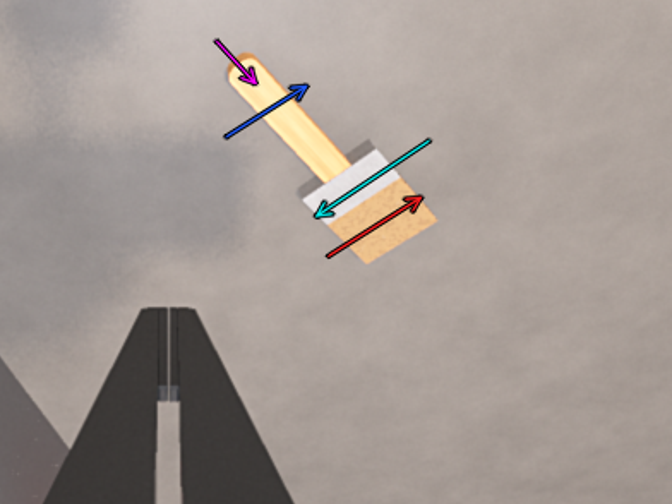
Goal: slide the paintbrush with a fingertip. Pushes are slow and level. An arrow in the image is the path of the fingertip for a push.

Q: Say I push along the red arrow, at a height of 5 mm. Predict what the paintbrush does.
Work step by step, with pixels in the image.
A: The push goes from (328, 256) to (420, 197).
In the image, it goes mostly right.
The center of mass is at (340, 175).
The push's line passes below the center of mass.
Pushing right, below the center of mass, turns it counterclockwise.
Answer: It slides, and turns counterclockwise by about 35° (seen from above).
